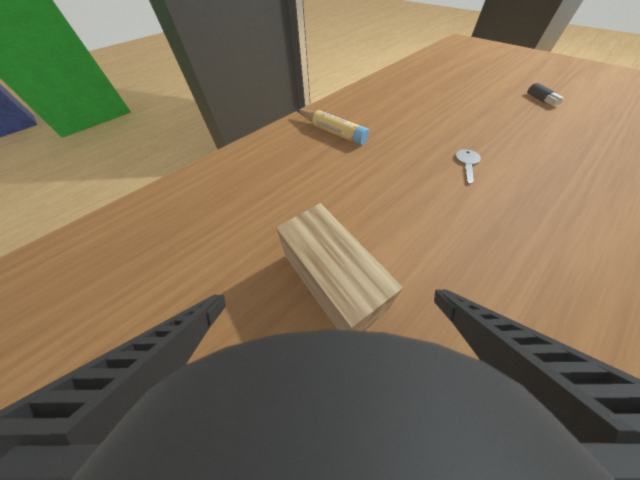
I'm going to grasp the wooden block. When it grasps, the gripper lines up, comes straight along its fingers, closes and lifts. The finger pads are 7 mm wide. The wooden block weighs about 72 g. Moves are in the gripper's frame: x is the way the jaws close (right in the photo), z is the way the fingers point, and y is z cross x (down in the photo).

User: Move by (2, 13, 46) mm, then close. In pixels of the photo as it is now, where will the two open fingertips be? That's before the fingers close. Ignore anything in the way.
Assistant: (258, 282) and (405, 279)

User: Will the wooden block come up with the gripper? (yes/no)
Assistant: yes

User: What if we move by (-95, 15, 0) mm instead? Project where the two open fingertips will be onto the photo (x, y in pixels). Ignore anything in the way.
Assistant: (54, 328) and (247, 325)

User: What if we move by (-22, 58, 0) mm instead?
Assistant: (203, 390) and (385, 389)

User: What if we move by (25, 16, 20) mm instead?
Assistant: (284, 306) and (458, 302)
